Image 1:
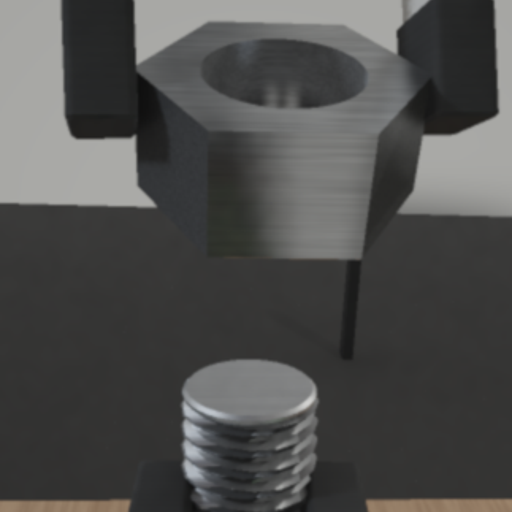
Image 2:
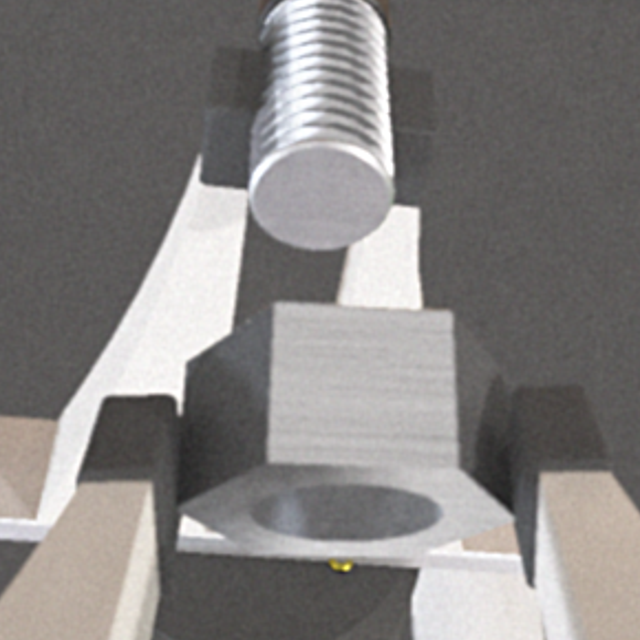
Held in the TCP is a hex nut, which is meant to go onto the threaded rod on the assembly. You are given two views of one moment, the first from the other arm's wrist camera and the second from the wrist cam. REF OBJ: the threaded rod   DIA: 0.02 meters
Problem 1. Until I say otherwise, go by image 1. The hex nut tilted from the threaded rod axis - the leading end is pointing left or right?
left
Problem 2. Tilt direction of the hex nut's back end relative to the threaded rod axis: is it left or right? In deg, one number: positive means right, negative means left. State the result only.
2
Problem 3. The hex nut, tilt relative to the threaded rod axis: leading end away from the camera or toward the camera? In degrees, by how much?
away, 18°
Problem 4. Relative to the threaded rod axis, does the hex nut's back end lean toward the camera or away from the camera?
toward
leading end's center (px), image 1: (276, 190)
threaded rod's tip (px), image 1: (249, 385)
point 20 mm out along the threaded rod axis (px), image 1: (251, 252)
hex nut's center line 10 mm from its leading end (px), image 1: (281, 122)
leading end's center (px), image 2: (348, 366)
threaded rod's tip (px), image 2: (321, 199)
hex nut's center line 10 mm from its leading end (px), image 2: (347, 451)
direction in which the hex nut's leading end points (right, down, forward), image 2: [-0.01, -0.83, 0.56]
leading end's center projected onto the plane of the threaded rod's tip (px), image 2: (346, 200)
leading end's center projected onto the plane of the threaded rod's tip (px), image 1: (272, 384)
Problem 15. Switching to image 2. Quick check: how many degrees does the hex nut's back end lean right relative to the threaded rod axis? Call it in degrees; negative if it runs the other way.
-1
